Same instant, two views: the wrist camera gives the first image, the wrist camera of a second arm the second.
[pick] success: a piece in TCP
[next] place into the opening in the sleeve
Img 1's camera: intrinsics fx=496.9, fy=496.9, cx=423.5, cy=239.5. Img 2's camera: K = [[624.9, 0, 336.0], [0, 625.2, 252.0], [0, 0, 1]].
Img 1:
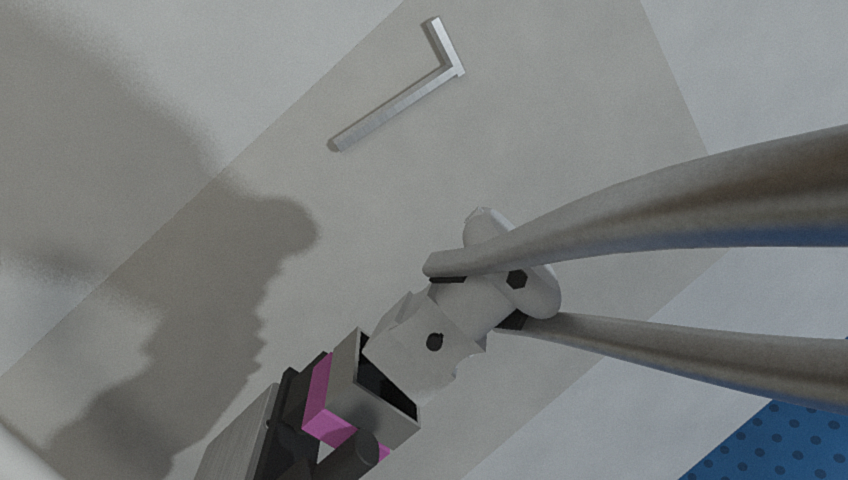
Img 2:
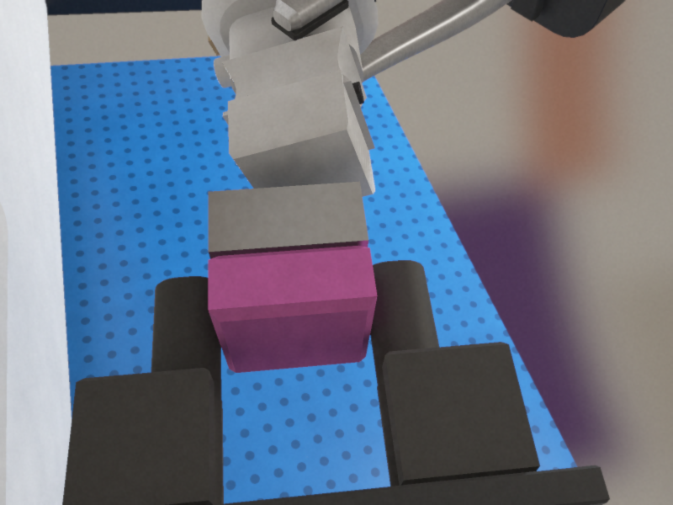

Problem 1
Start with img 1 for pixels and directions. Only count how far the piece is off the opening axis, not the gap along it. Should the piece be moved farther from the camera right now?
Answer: Yes

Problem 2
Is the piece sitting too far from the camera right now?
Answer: No

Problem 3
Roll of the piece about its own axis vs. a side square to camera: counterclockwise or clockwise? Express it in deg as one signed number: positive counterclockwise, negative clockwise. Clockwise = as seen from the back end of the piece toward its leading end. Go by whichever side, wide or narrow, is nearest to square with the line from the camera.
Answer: 13

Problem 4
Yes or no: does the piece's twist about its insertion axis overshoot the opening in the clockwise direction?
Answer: Yes

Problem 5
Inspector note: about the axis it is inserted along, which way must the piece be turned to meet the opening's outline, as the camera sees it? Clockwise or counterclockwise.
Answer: counterclockwise

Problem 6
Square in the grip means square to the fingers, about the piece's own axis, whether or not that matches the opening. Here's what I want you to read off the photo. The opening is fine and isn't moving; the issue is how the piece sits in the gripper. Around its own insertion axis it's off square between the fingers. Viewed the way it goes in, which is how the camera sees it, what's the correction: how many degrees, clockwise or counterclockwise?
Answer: 17 degrees counterclockwise

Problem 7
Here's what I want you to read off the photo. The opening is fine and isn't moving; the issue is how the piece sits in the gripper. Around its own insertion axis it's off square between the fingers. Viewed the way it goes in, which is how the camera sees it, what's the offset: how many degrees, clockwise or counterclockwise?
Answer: 17 degrees clockwise

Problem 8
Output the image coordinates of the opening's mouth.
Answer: (388, 374)

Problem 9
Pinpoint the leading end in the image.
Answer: (398, 361)

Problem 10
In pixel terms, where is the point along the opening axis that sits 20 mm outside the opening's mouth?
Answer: (427, 340)

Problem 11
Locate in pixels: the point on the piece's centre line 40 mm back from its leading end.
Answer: (484, 283)

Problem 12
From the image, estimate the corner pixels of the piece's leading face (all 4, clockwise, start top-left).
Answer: (380, 320), (429, 368), (418, 406), (361, 352)

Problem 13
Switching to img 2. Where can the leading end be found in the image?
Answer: (307, 177)

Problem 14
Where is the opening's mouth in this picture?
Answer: (287, 227)

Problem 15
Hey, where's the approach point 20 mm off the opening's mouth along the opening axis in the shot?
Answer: (282, 156)

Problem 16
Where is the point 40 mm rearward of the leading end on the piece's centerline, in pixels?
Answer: (294, 50)

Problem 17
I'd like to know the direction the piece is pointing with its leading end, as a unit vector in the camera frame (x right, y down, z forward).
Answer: [0.10, 0.87, -0.49]

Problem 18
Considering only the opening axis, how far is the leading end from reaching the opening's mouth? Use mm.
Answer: 9.9 mm

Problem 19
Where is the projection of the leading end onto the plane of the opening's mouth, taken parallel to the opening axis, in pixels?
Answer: (310, 214)

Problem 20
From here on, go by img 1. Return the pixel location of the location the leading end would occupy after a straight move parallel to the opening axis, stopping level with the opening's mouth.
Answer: (378, 378)
